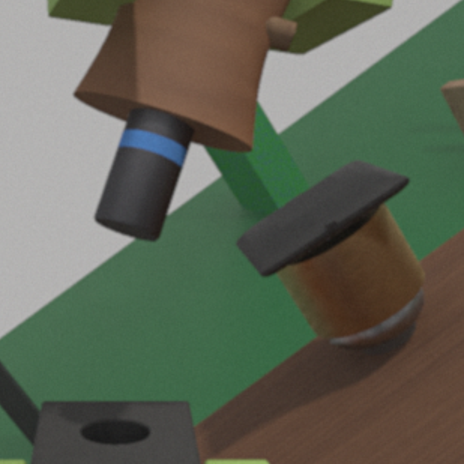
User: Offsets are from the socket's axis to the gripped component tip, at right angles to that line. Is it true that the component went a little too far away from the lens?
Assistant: Yes

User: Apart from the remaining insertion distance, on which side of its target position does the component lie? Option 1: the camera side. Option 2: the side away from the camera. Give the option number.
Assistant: 2

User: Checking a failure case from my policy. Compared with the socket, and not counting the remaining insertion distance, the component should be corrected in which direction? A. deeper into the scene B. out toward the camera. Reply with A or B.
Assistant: B

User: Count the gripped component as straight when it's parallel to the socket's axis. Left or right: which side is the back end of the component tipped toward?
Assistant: Right

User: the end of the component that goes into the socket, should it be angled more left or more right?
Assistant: right

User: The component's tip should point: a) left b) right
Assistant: b

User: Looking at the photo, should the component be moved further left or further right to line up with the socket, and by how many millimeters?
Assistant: Further left, 1 mm

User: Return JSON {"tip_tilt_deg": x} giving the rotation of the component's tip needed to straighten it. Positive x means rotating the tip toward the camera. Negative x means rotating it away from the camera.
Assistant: {"tip_tilt_deg": -29}

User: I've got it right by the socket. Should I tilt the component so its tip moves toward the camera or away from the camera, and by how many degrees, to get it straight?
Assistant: Tip away from the camera, 29°

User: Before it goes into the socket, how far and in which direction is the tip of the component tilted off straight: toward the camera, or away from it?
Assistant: 29° toward the camera
